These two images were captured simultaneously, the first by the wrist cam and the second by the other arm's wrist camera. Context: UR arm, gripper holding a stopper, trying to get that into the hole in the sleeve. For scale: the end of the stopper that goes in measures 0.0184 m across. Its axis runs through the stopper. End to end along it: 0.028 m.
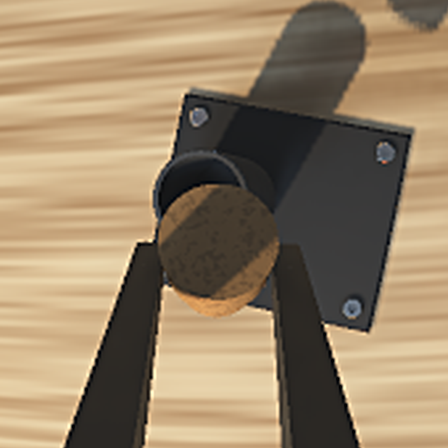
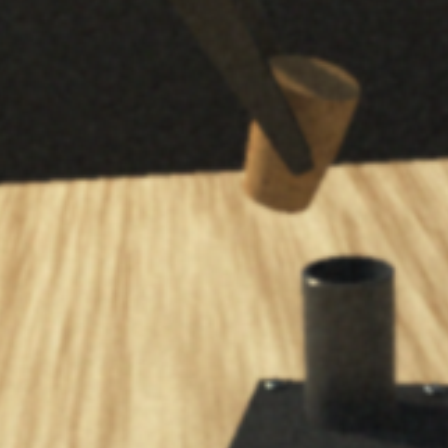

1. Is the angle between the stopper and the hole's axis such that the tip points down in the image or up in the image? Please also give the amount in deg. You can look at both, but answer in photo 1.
Down, 17°

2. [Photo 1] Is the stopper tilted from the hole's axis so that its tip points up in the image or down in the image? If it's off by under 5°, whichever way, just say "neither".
Down

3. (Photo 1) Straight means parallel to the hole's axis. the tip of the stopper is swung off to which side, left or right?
left

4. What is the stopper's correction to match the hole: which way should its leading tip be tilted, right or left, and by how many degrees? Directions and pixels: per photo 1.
Right, 13 degrees

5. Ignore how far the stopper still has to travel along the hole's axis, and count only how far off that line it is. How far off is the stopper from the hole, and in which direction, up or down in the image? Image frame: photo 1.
16 mm down

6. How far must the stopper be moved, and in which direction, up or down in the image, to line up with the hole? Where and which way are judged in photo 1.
16 mm up

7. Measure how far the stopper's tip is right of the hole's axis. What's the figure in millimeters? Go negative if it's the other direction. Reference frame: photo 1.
+9

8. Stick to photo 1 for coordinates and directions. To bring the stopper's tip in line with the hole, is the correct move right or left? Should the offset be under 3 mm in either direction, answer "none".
Left
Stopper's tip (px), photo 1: (217, 278)
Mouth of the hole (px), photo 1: (199, 198)
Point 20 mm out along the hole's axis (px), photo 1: (174, 197)
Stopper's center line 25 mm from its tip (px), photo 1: (218, 245)
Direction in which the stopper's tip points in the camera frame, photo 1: [0.07, 0.45, 0.89]
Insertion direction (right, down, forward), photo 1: [0.30, 0.16, 0.94]
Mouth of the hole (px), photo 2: (348, 269)
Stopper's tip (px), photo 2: (277, 194)
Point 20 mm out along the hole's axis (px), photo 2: (346, 183)
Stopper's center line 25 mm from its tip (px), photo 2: (310, 90)
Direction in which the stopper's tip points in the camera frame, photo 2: [-0.29, 0.81, 0.52]
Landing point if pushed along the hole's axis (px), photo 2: (280, 286)
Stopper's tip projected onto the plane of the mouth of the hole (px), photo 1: (239, 271)
